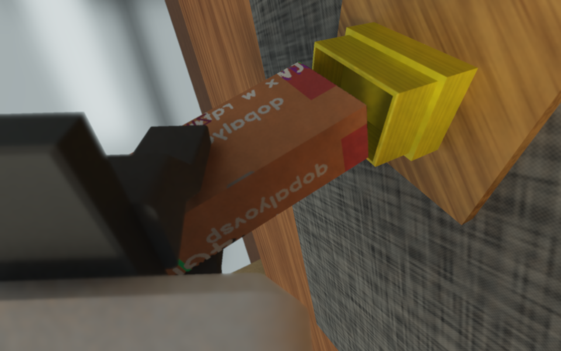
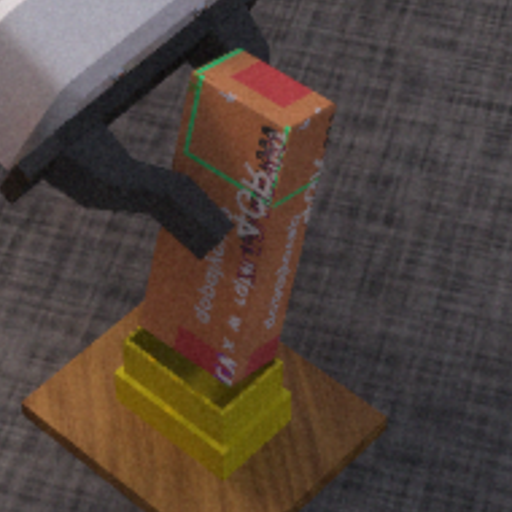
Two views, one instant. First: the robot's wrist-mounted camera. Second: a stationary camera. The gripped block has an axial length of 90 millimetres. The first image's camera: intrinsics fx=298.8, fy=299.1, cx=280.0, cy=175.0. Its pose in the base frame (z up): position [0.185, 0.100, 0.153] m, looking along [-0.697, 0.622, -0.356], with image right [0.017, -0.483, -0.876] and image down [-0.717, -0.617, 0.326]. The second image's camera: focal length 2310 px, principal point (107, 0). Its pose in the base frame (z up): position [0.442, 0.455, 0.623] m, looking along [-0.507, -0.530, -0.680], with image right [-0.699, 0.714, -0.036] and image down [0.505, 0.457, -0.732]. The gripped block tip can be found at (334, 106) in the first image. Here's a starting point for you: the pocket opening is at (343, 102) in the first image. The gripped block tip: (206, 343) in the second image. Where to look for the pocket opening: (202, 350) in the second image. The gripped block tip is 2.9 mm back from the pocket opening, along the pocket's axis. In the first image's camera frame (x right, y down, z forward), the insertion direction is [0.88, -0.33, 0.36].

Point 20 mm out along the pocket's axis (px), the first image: (290, 118)
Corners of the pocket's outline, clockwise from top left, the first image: (315, 47), (393, 95), (372, 161), (309, 106)
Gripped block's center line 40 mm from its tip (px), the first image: (228, 168)
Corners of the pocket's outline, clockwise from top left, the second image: (128, 339), (182, 294), (276, 361), (222, 409)
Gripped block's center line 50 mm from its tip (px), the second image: (237, 205)
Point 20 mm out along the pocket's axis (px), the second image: (201, 306)
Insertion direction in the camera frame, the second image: [0.04, 0.73, 0.68]
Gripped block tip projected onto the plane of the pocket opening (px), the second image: (206, 349)
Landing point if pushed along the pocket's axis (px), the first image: (341, 104)
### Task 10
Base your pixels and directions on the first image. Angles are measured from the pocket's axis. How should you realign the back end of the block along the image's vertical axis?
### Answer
Tilt it up
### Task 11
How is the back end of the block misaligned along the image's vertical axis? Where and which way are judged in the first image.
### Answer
Tilted down
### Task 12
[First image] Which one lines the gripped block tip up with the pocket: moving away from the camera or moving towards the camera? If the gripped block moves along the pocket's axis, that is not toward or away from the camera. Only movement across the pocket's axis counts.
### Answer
Towards
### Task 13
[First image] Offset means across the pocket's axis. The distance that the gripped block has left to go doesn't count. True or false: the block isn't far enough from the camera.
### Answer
False
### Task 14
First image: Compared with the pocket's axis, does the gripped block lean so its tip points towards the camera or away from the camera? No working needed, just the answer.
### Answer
Towards
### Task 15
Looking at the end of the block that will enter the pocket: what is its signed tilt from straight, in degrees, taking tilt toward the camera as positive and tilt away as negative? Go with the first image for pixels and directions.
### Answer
10°
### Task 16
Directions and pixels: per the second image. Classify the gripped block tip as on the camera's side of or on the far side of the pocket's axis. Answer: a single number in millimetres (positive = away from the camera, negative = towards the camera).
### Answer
0
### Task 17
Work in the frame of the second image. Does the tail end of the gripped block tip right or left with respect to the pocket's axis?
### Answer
Right
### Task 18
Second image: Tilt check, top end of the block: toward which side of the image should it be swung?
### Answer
Left
